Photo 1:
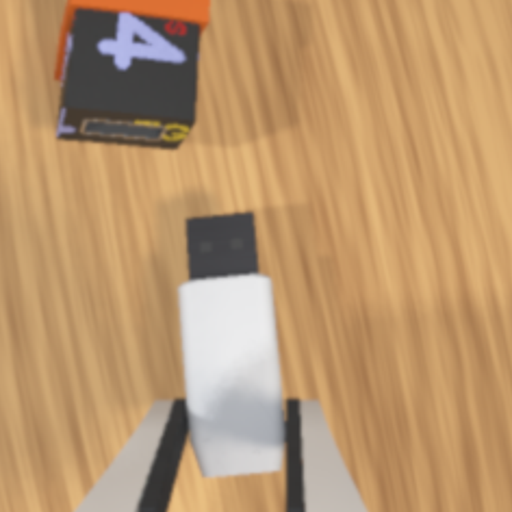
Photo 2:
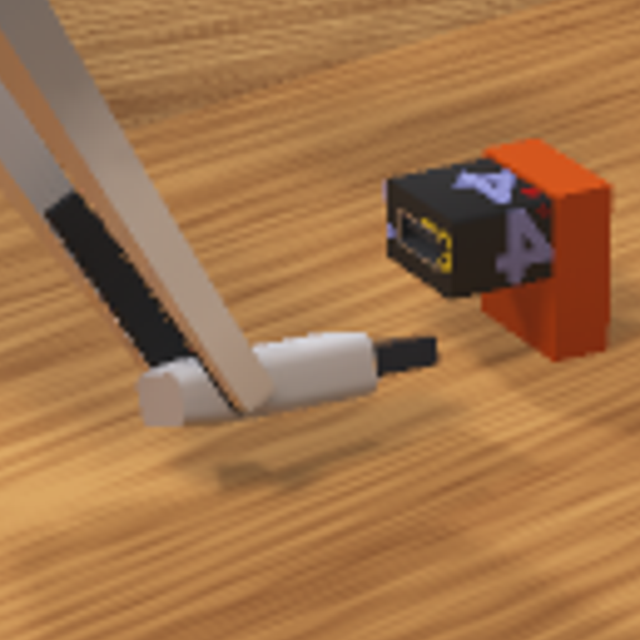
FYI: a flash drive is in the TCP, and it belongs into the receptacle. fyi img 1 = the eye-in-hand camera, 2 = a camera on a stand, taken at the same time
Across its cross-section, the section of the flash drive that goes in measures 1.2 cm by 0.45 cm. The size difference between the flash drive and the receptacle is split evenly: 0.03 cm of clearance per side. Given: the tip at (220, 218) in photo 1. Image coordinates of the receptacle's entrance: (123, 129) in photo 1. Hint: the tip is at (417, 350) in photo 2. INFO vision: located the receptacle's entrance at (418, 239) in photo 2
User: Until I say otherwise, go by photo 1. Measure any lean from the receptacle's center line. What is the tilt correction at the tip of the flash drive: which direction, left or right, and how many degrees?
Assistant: Right, 5.2°
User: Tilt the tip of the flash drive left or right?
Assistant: Right
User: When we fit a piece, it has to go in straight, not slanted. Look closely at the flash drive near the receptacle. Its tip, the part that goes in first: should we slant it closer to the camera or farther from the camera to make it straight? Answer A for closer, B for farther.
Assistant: A
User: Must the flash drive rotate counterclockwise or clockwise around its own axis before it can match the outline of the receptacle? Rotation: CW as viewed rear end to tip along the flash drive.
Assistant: clockwise
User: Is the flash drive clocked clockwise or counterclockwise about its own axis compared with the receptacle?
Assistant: counterclockwise
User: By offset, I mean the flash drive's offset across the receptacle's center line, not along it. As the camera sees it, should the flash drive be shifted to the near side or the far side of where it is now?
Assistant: the near side
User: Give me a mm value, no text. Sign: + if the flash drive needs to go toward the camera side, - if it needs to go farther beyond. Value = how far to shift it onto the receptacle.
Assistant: 13
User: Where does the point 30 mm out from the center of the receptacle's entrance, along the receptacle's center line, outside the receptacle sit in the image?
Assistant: (114, 311)
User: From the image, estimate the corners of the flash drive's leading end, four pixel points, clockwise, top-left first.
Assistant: (184, 217), (253, 210), (254, 219), (187, 226)
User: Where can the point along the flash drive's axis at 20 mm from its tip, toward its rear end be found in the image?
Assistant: (229, 329)
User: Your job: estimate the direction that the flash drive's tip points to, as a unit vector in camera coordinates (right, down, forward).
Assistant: [-0.10, -0.99, 0.06]
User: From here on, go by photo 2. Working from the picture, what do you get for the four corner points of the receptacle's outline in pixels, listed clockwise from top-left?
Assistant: (398, 210), (438, 237), (438, 268), (398, 240)
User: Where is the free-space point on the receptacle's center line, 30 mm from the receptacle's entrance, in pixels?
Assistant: (245, 276)
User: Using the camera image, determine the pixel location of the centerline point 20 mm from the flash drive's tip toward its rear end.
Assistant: (304, 372)
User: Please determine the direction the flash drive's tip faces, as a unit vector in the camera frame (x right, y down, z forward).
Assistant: [0.83, -0.15, 0.55]
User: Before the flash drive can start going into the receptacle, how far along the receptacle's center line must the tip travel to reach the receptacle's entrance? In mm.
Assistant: 11 mm
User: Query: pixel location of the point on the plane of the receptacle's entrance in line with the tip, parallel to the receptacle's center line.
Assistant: (480, 335)
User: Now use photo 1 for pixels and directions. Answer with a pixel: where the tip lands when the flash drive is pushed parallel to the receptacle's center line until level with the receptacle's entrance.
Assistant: (221, 160)
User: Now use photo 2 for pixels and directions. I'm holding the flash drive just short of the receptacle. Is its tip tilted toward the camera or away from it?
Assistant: Away from the camera.
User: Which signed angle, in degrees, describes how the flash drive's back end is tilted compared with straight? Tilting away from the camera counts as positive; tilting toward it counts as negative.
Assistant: -5.8°
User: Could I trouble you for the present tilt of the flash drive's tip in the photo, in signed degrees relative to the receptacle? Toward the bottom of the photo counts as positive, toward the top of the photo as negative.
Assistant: +1.9°
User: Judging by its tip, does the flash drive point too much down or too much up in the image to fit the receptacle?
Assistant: down
